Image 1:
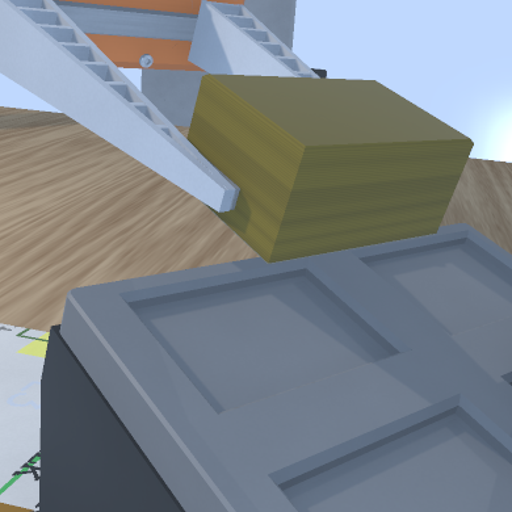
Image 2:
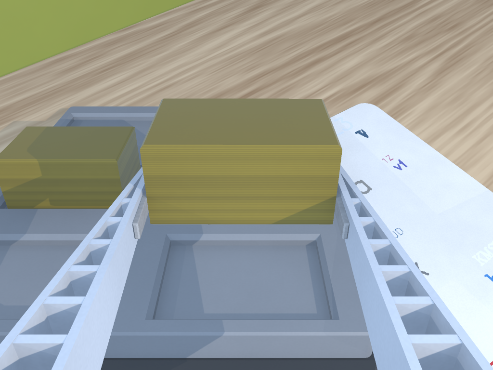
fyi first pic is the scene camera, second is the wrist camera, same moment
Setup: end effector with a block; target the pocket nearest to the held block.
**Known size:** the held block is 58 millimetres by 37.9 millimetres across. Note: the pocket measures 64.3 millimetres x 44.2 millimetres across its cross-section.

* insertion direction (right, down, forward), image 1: [-0.30, 0.86, 0.42]
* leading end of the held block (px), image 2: [242, 193]
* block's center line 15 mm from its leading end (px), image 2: [242, 156]
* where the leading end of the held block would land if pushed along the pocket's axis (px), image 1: [273, 324]
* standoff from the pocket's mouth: 36.6 mm
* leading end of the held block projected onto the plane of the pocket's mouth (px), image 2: [242, 270]
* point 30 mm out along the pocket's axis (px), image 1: [302, 230]
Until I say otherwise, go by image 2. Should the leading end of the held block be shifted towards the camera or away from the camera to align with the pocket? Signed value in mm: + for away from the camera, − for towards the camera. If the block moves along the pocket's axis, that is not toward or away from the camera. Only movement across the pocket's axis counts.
-0.7
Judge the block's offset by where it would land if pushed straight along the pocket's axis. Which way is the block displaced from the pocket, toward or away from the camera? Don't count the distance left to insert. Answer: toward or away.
away
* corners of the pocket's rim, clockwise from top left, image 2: [170, 236], [316, 236], [332, 315], [151, 315]
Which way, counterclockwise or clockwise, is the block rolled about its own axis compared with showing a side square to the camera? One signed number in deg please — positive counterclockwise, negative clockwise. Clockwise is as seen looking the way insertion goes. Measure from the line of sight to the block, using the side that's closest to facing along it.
-1
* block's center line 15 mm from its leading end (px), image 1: [329, 158]
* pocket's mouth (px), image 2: [242, 271]
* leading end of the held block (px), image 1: [311, 210]
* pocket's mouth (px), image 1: [271, 322]
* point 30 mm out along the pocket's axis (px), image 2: [242, 210]
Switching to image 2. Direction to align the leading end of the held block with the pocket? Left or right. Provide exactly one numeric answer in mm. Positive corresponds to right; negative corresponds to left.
0.0
